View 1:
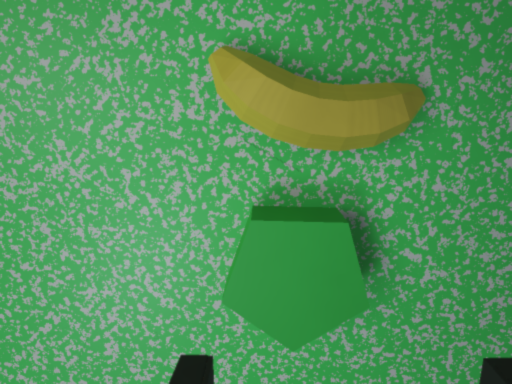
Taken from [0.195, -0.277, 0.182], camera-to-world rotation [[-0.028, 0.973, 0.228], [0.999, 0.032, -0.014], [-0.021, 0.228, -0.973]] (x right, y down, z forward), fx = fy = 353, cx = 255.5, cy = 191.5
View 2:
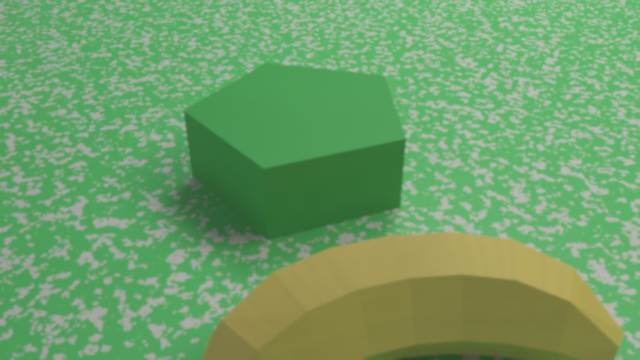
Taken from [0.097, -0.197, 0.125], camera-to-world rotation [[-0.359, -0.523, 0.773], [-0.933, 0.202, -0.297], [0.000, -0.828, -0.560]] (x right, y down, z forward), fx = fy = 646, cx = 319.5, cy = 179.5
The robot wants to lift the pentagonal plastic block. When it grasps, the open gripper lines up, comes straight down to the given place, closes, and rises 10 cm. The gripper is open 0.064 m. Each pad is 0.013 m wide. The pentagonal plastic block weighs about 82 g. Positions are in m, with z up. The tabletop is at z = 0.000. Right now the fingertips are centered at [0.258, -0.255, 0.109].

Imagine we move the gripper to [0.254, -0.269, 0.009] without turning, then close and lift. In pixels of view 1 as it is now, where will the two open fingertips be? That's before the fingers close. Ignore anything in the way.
[214, 225] and [338, 225]

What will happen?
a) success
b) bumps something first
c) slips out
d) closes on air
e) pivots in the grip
b

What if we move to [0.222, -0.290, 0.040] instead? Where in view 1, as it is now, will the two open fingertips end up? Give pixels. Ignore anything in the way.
[153, 175] and [309, 175]

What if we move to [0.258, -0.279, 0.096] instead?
[138, 339] and [366, 341]

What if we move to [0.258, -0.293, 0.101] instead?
[78, 350] and [318, 352]
